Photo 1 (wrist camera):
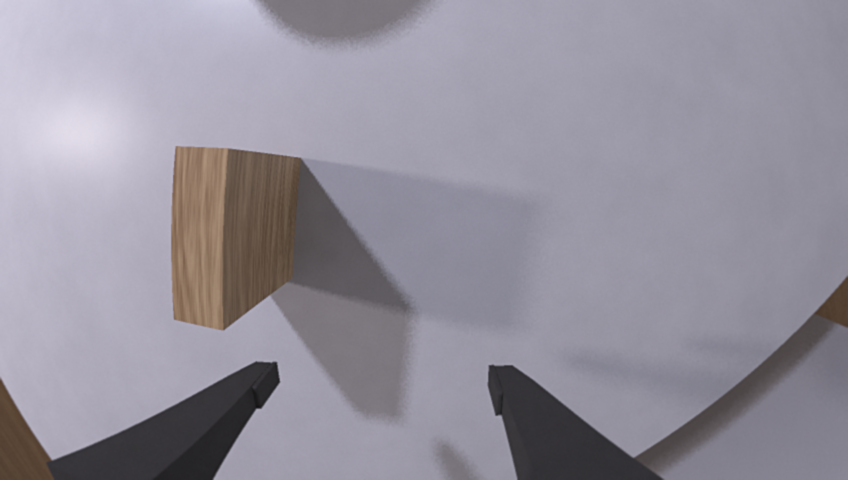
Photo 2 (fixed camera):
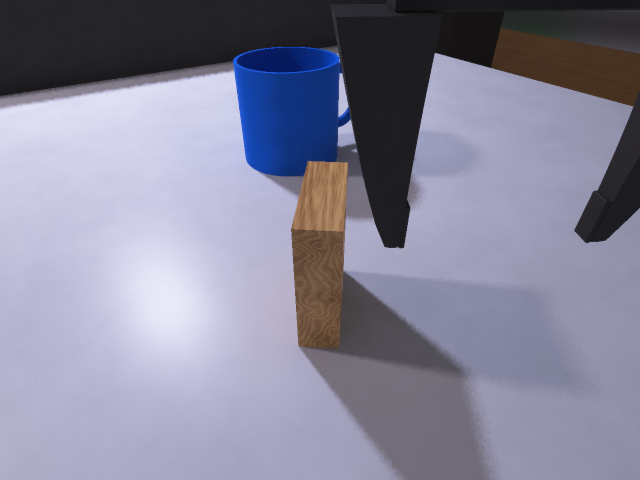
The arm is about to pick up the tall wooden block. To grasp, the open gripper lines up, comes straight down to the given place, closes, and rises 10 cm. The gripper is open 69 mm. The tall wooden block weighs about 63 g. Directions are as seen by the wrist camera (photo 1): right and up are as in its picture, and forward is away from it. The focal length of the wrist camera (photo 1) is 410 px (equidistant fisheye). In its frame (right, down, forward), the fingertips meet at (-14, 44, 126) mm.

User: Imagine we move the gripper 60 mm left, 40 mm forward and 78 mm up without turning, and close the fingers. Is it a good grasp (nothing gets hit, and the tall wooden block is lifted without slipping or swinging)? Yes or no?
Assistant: Yes

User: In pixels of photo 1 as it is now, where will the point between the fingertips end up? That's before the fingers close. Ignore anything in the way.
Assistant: (254, 162)

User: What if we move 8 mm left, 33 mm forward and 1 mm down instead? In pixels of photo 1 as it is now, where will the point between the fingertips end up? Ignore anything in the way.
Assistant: (370, 352)

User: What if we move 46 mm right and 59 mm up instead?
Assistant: (524, 192)

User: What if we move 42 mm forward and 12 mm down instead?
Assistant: (390, 370)
